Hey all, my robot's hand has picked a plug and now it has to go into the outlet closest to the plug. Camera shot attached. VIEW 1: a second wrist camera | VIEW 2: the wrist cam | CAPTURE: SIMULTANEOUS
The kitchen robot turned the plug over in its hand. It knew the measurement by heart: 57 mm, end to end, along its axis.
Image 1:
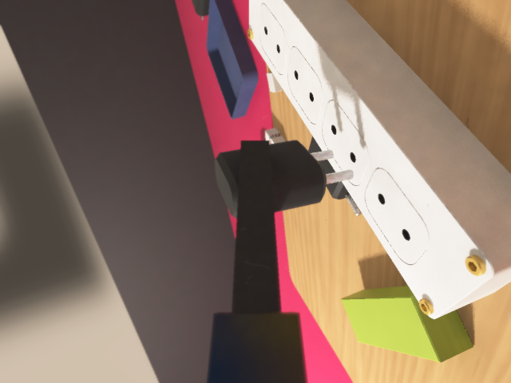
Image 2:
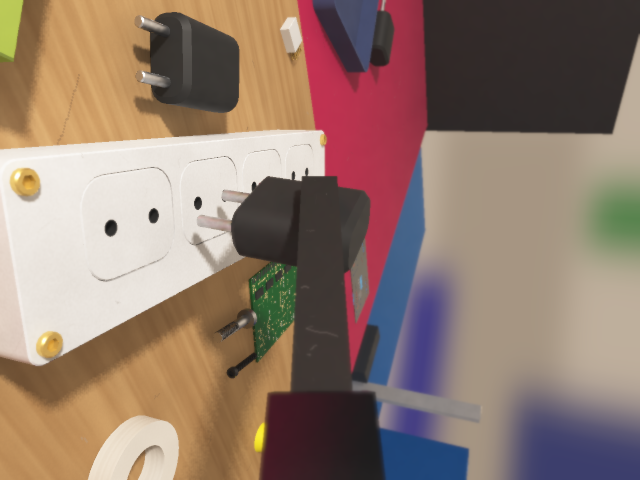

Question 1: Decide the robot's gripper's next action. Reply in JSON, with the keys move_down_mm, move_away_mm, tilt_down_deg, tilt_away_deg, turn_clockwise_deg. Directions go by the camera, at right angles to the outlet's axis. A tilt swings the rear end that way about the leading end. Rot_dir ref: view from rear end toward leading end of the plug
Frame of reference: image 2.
{"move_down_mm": -3.0, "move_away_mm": 10.8, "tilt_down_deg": -5, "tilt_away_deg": -5, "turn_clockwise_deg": 20}
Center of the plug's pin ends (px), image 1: (341, 163)
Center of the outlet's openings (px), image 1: (343, 143)
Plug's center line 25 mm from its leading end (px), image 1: (291, 173)
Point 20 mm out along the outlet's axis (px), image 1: (306, 154)
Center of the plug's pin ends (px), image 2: (211, 207)
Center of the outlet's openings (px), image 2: (212, 199)
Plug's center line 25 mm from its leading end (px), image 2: (274, 217)
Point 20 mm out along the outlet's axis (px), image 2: (256, 202)
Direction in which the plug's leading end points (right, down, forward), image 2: [-0.95, -0.17, 0.26]
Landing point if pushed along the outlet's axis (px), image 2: (195, 205)
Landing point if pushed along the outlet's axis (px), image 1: (354, 159)
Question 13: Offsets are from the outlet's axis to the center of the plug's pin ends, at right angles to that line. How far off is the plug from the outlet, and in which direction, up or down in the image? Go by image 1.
9 mm down
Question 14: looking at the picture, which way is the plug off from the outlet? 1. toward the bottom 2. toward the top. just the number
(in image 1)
1
